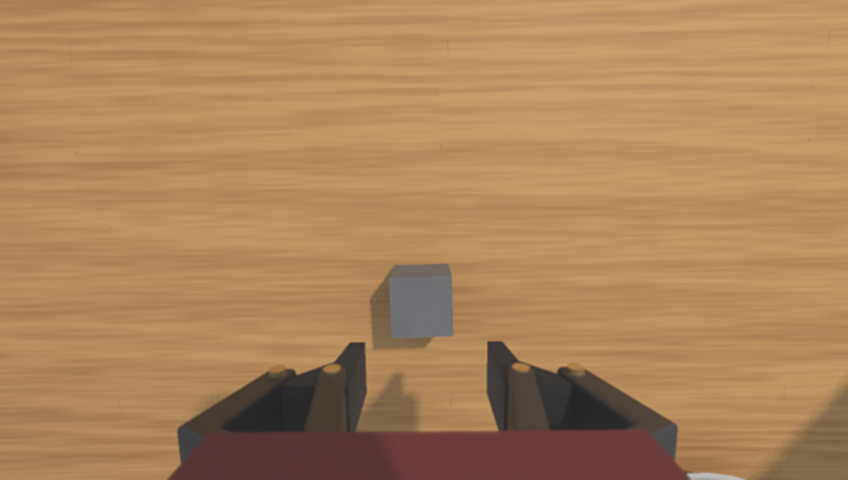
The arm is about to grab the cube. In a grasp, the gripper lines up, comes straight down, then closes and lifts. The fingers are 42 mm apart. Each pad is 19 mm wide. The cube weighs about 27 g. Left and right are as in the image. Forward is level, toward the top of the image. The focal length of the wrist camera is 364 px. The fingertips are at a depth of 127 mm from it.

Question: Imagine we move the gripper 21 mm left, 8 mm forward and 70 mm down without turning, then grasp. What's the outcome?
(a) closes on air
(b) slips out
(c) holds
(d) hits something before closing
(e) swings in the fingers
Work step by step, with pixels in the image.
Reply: Open fingertips: (347, 291) and (425, 290)
Their height above the table: 17 mm
Way in: a finger hits the cube at (436, 279).
Answer: d
